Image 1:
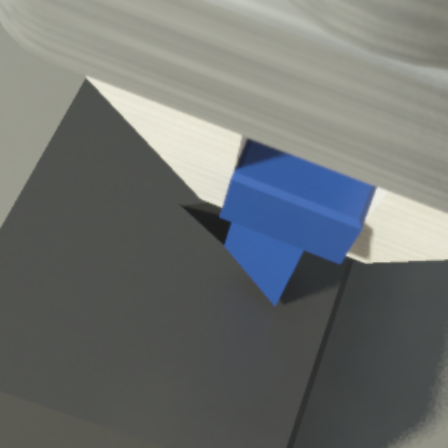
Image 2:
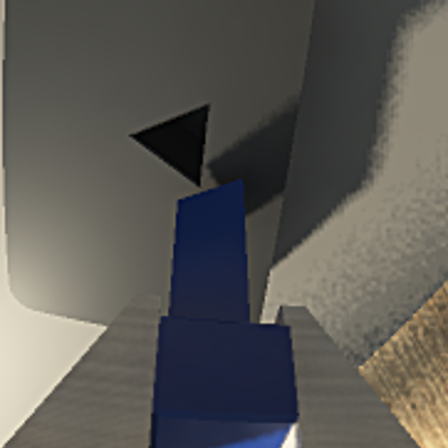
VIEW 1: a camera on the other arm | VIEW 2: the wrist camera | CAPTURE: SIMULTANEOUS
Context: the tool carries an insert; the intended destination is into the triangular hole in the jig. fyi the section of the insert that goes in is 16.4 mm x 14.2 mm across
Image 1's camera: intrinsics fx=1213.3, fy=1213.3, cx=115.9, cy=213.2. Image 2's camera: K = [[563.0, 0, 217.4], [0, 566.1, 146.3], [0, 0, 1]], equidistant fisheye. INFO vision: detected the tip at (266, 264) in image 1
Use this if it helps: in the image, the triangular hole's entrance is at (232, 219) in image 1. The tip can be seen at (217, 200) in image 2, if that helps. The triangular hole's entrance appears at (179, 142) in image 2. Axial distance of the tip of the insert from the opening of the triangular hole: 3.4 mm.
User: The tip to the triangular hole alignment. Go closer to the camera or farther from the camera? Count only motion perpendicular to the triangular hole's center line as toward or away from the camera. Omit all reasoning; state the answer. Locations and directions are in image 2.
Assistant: Closer
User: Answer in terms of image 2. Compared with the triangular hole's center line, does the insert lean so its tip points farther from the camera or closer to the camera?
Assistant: Closer
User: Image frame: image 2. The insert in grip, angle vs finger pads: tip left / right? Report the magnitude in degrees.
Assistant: 0.0°
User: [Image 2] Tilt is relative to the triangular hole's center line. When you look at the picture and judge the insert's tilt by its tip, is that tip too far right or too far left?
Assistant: The tip is too far left.
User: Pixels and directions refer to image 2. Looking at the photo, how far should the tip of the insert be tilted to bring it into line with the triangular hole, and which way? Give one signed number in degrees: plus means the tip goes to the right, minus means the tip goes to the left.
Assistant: 11.1°
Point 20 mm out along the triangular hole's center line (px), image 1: (240, 158)
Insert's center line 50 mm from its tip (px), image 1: (307, 170)
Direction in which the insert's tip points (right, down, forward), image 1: [-0.02, 0.36, 0.93]
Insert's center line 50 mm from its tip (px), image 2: (217, 388)
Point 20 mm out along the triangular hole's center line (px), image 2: (163, 173)
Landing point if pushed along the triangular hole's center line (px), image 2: (219, 194)
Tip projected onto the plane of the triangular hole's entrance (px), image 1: (264, 274)
